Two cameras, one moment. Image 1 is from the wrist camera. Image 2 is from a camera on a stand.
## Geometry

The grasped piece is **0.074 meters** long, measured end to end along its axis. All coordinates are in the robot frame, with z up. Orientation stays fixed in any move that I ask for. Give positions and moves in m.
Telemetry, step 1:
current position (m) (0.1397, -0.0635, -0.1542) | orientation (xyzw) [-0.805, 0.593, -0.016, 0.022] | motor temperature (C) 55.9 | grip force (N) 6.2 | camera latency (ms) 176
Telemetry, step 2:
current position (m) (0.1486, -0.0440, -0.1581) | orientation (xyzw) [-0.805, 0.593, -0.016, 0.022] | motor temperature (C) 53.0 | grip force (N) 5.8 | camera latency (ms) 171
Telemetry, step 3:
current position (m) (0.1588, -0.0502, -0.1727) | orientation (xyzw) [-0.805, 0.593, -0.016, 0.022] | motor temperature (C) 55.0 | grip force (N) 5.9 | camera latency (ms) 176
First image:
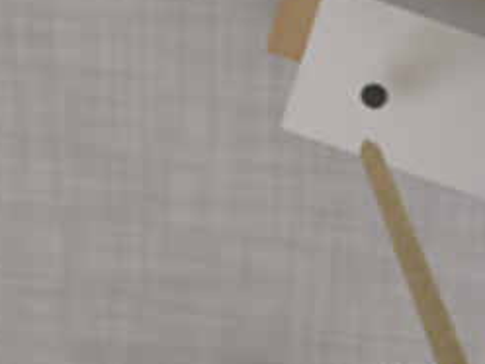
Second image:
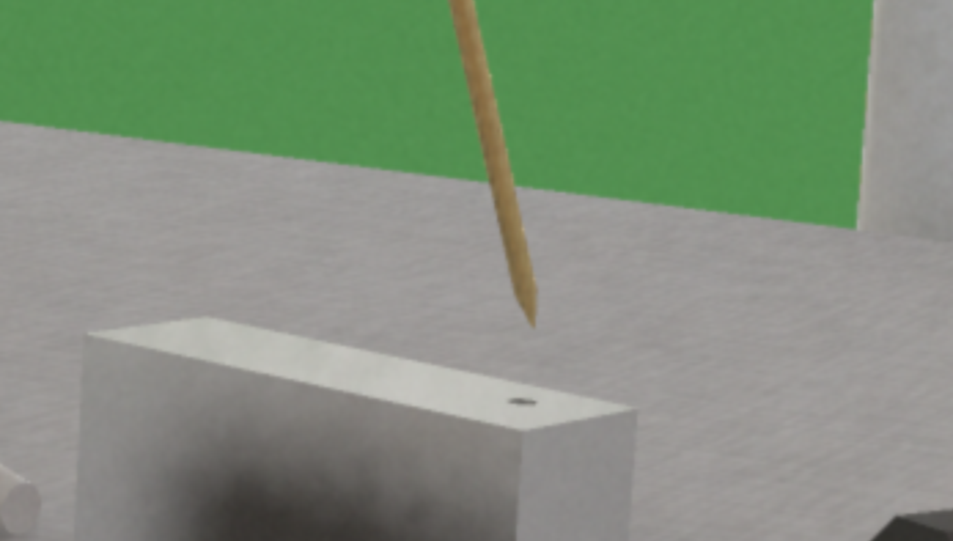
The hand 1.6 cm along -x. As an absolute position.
(0.1428, -0.0502, -0.1727)
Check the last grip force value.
5.9 N
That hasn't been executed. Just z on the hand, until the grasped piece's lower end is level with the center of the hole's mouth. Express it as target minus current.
(0.0000, 0.0000, -0.0062)
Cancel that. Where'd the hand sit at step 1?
(0.1397, -0.0635, -0.1542)
